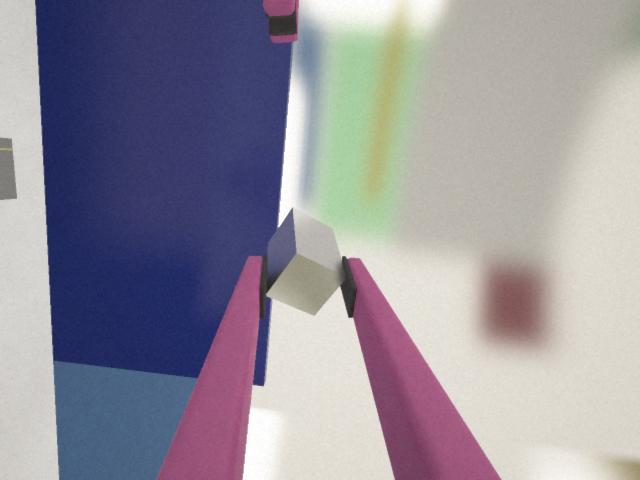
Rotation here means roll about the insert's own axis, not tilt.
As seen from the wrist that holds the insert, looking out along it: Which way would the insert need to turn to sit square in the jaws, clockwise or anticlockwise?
anticlockwise
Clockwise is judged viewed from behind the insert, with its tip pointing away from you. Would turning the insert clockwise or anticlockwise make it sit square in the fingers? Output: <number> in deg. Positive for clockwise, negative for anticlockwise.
-29
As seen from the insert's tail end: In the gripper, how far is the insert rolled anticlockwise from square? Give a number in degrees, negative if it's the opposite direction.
-29
